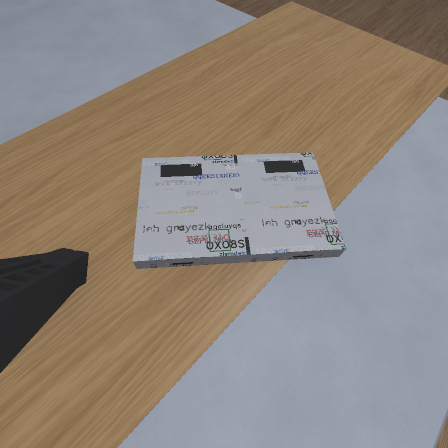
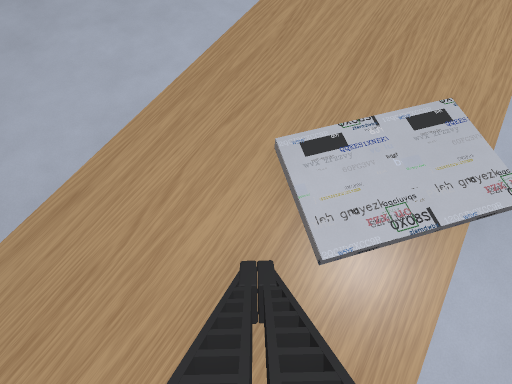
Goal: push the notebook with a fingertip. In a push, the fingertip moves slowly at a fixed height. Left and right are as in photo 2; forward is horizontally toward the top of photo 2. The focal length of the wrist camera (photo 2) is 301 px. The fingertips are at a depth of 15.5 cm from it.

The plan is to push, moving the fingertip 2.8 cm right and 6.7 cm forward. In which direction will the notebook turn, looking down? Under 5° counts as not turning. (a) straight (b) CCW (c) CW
c

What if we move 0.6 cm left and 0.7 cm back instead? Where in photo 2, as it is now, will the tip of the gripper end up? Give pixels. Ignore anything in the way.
(246, 291)

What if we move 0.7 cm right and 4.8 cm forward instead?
(268, 195)

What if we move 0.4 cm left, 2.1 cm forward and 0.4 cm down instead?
(250, 240)
